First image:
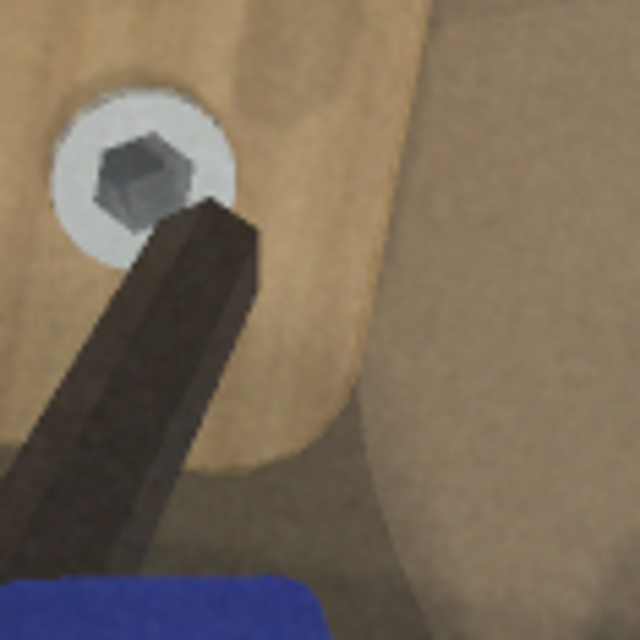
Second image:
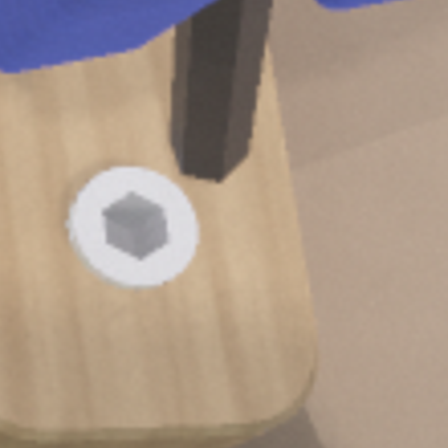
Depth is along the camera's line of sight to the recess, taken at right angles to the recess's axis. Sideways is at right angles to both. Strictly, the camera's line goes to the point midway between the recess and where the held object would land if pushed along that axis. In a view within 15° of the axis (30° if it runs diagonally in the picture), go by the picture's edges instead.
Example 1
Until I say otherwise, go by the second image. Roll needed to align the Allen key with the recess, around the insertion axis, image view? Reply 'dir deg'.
cw 9

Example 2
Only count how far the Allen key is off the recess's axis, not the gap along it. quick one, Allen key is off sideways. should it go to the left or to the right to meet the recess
to the left

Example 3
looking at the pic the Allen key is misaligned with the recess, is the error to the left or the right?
to the right

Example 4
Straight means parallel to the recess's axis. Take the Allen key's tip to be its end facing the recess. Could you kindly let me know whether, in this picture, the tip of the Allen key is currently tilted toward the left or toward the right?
The tip is tilted toward the right.

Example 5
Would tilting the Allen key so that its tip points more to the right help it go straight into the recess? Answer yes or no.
no

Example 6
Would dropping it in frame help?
Yes

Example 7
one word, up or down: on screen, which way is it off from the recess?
up

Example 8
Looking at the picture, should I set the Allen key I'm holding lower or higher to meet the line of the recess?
lower
